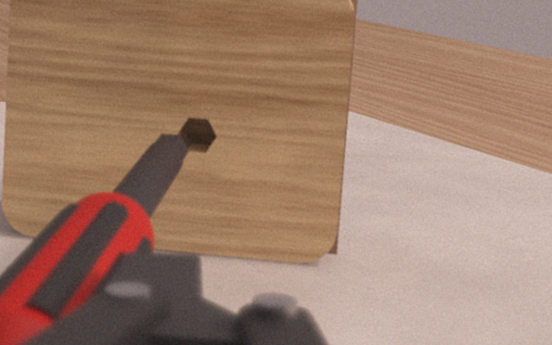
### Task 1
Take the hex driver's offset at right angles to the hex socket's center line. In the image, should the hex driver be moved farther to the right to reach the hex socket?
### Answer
Yes
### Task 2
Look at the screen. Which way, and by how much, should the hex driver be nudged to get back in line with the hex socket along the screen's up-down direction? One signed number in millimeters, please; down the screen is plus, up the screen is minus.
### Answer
-1.3 mm
